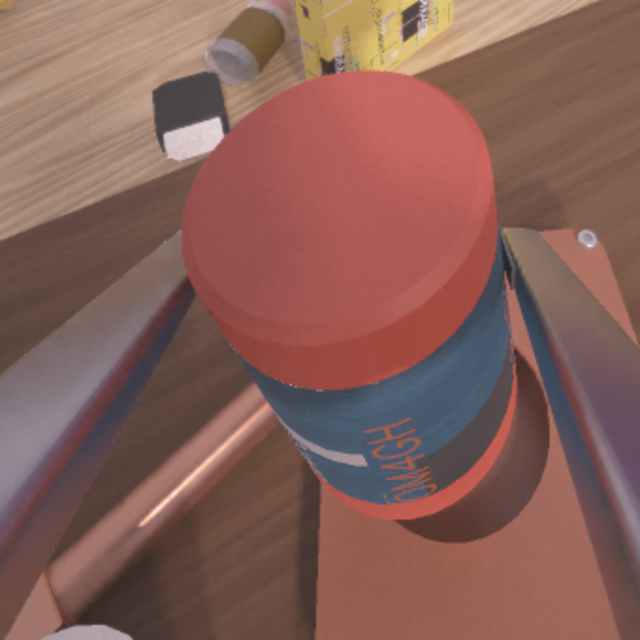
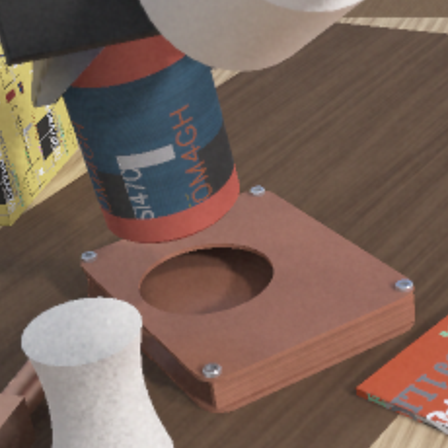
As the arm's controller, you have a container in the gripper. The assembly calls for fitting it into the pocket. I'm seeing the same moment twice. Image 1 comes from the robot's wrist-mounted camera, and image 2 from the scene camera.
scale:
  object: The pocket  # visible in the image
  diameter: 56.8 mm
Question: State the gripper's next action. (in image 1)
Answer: Swing the container's top 6.9 degrees to the right, pivoting on its leading end. Shift the container 12 mm to the right and 8 mm away from the viewer. Then slide it straight in.
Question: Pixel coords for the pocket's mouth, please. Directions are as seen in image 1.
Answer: (451, 415)
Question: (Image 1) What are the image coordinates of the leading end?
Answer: (407, 381)
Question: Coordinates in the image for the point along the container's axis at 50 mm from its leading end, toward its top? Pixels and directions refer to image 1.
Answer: (369, 271)
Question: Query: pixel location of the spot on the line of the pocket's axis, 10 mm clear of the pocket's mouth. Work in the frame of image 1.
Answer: (451, 399)
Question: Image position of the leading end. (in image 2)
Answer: (173, 206)
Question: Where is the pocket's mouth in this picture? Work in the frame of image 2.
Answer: (205, 277)
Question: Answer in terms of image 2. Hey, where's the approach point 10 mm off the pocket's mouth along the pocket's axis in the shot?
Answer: (202, 256)
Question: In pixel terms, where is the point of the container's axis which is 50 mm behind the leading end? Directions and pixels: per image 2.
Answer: (138, 88)
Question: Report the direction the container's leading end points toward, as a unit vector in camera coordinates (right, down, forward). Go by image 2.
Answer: [0.24, 0.73, 0.64]
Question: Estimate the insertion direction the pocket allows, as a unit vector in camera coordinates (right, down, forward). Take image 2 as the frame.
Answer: [0.15, 0.79, 0.60]
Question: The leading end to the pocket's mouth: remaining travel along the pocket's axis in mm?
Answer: 40 mm
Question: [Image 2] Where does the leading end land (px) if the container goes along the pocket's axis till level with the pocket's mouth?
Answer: (188, 294)
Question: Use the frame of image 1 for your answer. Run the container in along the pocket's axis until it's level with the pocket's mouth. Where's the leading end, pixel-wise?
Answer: (411, 448)
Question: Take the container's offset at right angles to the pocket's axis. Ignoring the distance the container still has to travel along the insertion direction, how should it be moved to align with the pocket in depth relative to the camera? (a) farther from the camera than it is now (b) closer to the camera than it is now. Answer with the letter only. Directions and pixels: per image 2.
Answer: a
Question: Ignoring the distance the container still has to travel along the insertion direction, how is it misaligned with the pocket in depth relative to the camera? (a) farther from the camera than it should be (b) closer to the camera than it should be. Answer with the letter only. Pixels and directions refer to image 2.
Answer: b
